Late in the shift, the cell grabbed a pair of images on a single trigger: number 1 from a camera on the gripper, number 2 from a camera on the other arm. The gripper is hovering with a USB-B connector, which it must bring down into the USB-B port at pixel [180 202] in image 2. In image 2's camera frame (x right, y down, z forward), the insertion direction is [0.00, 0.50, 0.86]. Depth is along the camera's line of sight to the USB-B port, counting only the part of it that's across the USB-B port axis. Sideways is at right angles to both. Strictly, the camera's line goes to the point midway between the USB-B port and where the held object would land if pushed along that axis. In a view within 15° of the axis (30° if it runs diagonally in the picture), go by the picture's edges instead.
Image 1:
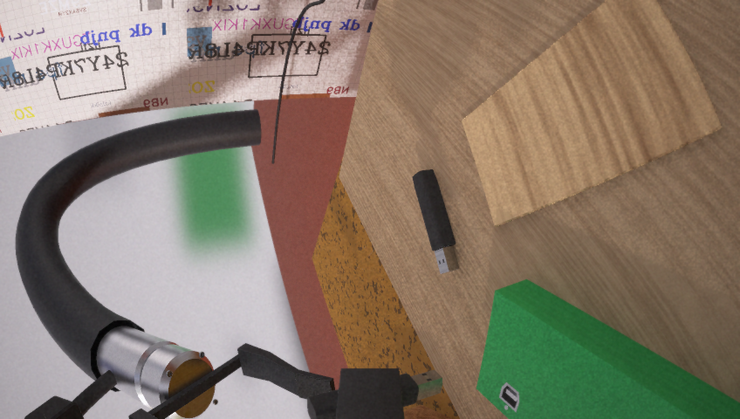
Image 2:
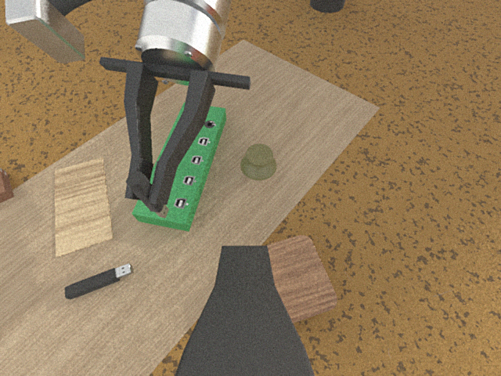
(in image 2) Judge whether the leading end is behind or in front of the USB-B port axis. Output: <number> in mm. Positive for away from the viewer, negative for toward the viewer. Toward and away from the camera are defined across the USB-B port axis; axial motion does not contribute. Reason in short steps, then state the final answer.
Image 2: leading end at [163, 213], USB-B port at [180, 202]
Image 1: leading end at [437, 380], USB-B port at [510, 396]
Let g be the gap along the axis, d the offset away from image 2's camera, and s the offset to the right in image 2
s ≈ -16.4 mm
In image 2 it looks -2.0 mm out along the axis: 0.51 g + 0.86 d + 0.06 s = -2.0
In image 1 it looks 22.5 mm out along the axis: 0.81 g - 0.57 d + 0.15 s = 22.5
Solving: g = 21.2 mm, d = -13.7 mm
Answer: -13.7

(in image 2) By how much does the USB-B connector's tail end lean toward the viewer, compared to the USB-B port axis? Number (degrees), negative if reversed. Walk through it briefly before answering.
Leading end at [163, 213]
50 mm back along its center line: [135, 179]
If it were straight, that would be at [142, 179]
The difference has a component of 3.8 px away from the viewer
At about 1.24 px/mm, that's 3.8 / 1.24 = 3.1 mm
Its tail end leans asin(3.1 / 50) = 4° that way, so its leading end points toward the viewer
Answer: -4

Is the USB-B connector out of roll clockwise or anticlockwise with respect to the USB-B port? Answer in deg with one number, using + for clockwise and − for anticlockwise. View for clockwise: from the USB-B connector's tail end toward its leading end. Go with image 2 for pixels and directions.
0

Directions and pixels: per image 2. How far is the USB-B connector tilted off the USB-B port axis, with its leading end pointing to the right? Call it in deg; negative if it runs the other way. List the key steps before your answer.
Leading end at [163, 213]
50 mm back along its center line: [135, 179]
If it were straight, that would be at [142, 179]
The difference has a component of 6.0 px to the left
At about 1.64 px/mm, that's 6.0 / 1.64 = 3.7 mm
Its tail end leans asin(3.7 / 50) = 4° that way, so its leading end points to the right
Answer: 4
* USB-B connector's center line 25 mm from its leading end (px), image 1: [380, 396]
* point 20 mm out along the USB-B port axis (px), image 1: [470, 416]
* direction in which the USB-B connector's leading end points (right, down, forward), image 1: [0.90, -0.04, 0.43]
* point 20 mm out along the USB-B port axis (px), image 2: [175, 192]
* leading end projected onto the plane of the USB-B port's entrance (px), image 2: [169, 223]
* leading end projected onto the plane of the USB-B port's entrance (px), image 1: [478, 363]
